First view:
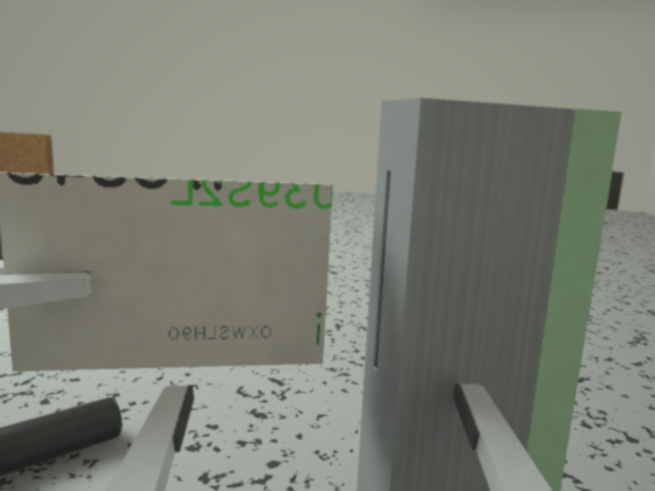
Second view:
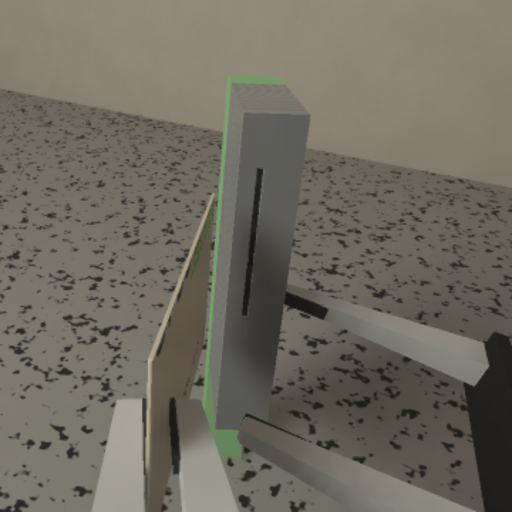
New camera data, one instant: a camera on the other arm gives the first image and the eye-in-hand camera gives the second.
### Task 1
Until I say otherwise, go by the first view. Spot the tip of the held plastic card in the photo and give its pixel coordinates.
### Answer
[327, 277]
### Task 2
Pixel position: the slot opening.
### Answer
[381, 274]
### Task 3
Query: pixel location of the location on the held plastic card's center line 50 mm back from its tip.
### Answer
[148, 276]
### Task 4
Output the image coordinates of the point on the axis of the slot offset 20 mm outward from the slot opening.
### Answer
[311, 278]
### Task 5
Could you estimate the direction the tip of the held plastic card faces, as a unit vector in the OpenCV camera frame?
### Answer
[0.98, 0.02, 0.17]
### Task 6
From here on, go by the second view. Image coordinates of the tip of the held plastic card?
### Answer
[207, 271]
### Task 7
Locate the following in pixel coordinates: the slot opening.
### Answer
[252, 247]
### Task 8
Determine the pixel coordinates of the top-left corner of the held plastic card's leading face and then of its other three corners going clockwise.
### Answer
[211, 197], [214, 197], [204, 337], [201, 337]
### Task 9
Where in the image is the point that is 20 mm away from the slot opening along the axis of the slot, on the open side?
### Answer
[259, 276]
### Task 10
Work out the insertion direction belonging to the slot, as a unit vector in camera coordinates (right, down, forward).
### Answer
[0.02, -0.43, 0.90]
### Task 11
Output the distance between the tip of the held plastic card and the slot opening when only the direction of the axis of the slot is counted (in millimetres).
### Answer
10 mm
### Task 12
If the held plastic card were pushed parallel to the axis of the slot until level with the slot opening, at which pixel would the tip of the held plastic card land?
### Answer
[206, 257]
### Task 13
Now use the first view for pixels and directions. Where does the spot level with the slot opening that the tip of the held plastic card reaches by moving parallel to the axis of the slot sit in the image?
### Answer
[358, 275]
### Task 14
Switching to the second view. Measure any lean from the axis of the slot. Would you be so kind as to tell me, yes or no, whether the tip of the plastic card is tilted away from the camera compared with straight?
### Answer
Yes
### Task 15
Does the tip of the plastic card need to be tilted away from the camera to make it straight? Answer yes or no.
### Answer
no
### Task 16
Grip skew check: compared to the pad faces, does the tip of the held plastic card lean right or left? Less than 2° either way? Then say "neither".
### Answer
right
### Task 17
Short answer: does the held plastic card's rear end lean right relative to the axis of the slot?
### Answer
no
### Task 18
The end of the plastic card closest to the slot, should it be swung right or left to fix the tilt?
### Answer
It should be swung left.
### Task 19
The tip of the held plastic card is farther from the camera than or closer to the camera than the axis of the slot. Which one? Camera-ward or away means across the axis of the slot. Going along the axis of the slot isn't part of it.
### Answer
farther
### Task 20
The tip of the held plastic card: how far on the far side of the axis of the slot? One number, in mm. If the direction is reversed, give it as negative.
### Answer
1
